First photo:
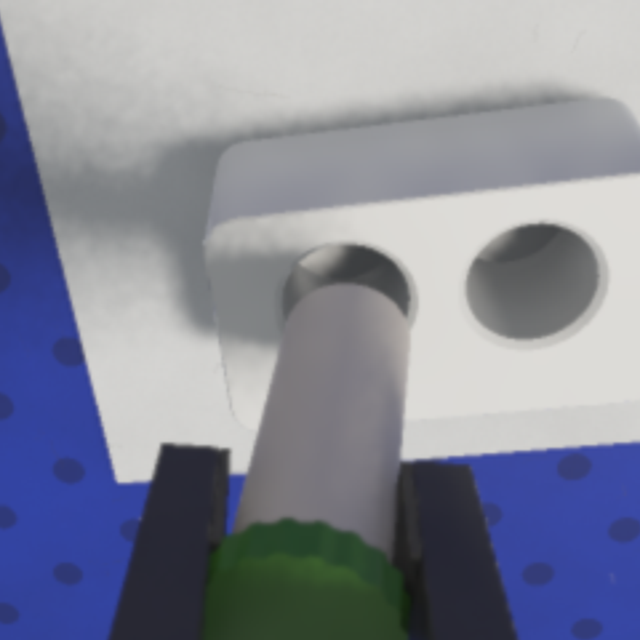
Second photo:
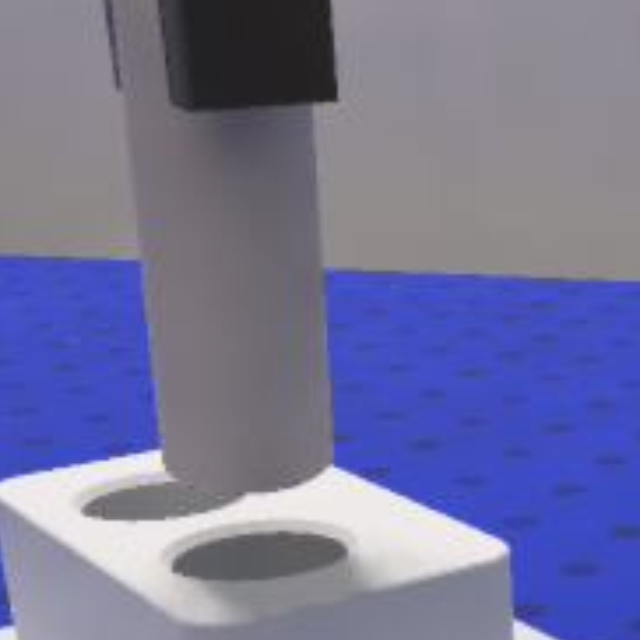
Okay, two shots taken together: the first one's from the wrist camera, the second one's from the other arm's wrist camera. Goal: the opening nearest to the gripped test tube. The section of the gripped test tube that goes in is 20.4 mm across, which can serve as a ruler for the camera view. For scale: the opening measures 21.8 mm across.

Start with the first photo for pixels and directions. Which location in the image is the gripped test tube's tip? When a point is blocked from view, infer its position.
(347, 337)
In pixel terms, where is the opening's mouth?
(345, 305)
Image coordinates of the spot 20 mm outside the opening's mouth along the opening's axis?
(348, 368)
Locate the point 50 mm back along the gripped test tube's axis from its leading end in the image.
(313, 534)
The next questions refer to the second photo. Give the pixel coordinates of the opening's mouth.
(259, 548)
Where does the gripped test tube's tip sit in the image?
(249, 466)
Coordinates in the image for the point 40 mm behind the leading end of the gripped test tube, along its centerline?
(220, 122)
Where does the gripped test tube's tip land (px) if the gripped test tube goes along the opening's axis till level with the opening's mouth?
(259, 548)
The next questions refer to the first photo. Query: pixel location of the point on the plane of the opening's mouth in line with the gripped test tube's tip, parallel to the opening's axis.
(345, 305)
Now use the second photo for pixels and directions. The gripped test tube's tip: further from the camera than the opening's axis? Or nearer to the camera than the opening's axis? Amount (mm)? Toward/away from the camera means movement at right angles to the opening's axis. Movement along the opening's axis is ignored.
0 mm
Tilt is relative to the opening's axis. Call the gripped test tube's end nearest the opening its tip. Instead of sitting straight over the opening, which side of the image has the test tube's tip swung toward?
Left
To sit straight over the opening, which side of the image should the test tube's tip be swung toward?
Right
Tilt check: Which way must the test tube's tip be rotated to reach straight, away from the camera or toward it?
The tip must be rotated 6° toward the camera.
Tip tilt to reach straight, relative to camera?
6° toward the camera.
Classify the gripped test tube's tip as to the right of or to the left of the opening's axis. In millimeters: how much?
0 mm
